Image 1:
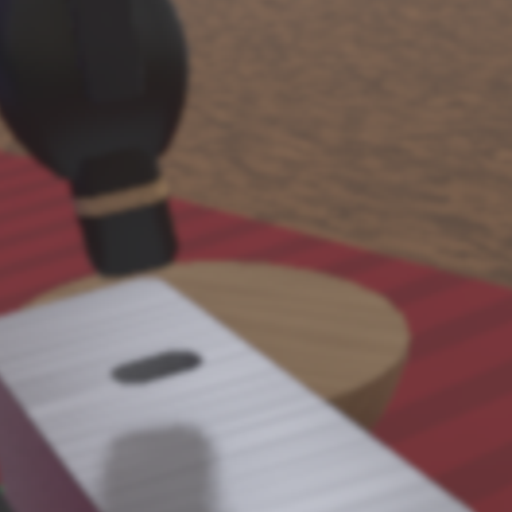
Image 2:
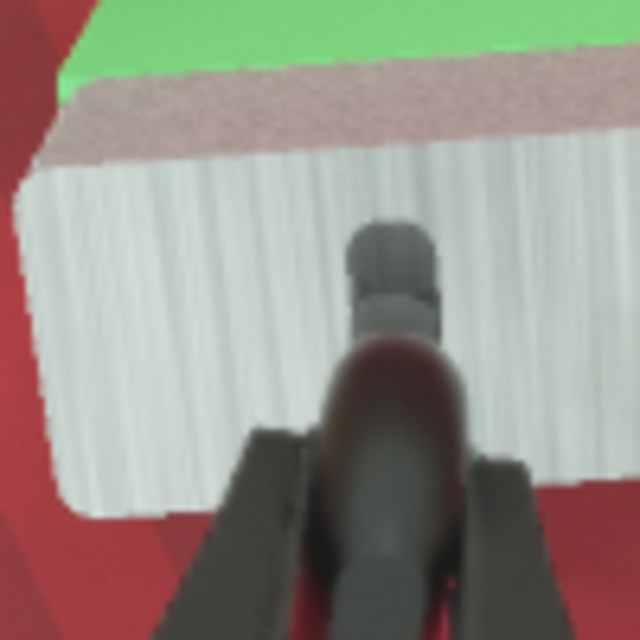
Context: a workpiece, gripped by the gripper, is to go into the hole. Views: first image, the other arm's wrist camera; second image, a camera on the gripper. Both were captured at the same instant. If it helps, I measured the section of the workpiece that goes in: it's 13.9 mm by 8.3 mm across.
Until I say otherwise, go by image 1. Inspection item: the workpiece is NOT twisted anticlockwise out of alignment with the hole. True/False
True
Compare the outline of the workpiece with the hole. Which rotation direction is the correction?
Counterclockwise
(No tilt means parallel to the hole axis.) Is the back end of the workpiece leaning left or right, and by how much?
Left, 2°
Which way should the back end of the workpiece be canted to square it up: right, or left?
It should be canted right.
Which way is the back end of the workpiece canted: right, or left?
It's canted left.
